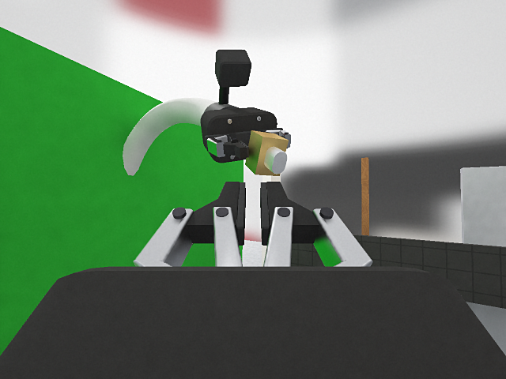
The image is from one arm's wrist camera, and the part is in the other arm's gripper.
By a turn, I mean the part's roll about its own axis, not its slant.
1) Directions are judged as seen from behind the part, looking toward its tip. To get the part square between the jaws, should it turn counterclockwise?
no

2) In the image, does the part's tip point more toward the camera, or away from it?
toward

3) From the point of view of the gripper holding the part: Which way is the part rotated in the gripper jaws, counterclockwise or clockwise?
counterclockwise
